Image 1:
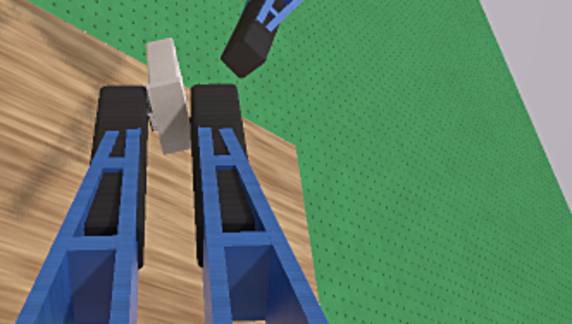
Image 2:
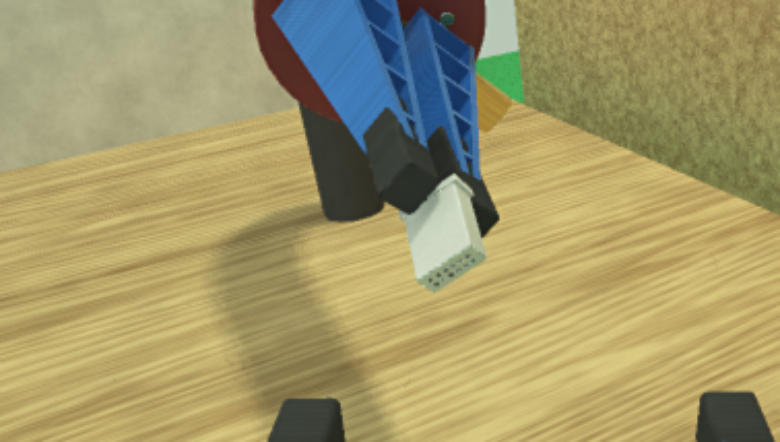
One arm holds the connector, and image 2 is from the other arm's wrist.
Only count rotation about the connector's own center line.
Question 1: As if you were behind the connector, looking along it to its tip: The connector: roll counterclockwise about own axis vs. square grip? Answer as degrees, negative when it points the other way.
11
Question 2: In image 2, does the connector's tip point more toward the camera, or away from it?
Toward
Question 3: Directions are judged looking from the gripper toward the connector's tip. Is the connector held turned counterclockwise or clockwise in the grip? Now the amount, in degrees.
Counterclockwise, 11°
